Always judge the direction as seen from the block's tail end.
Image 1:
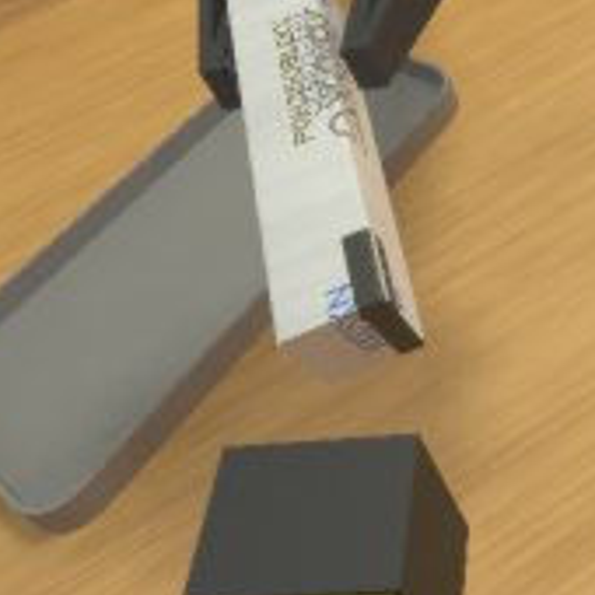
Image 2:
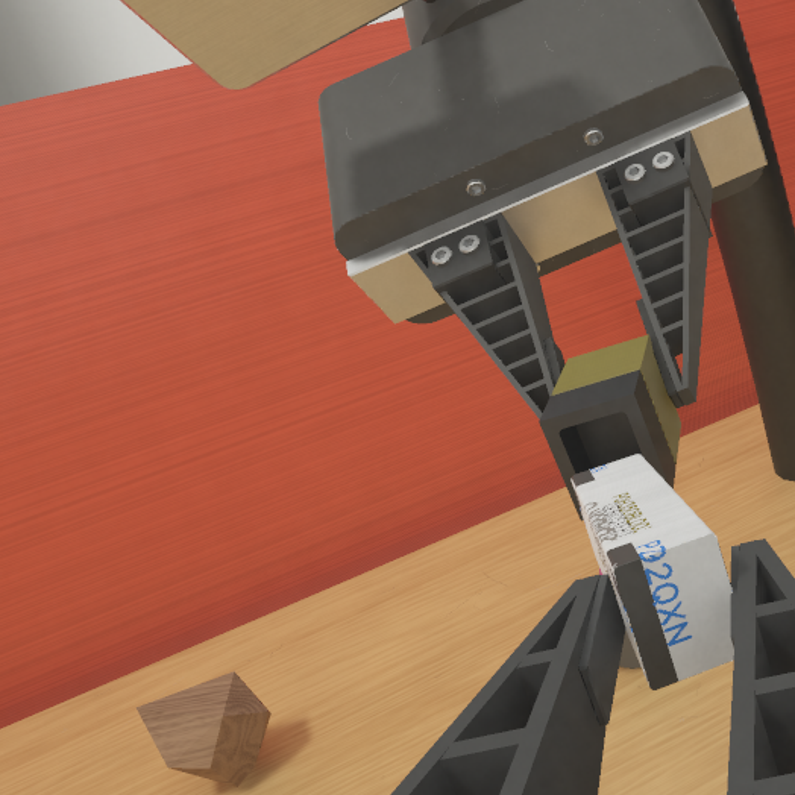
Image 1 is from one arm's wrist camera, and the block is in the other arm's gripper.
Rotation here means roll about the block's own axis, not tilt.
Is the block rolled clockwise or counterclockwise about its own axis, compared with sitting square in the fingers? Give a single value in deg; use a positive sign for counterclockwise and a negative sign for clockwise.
1.8

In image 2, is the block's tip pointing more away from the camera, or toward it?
Away
